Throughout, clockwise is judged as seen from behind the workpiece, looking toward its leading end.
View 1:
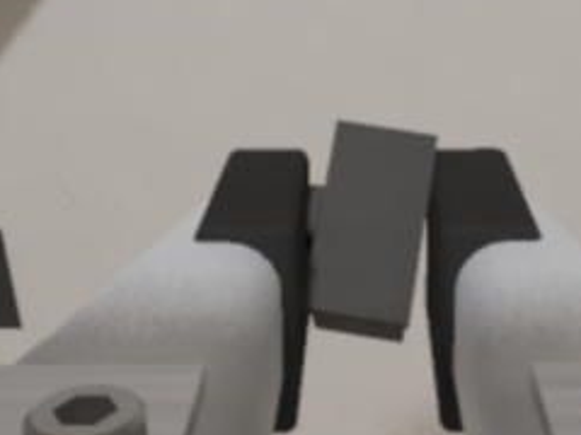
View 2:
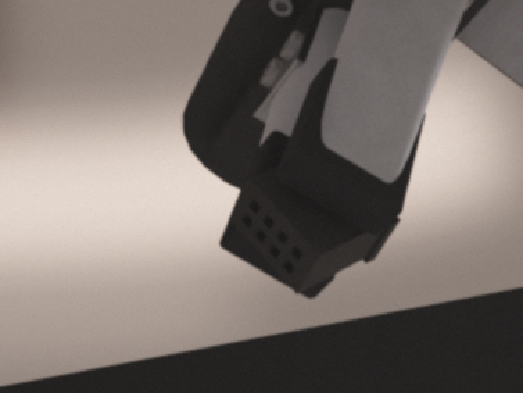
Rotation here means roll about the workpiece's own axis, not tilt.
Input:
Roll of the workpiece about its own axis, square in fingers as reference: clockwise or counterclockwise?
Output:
Clockwise
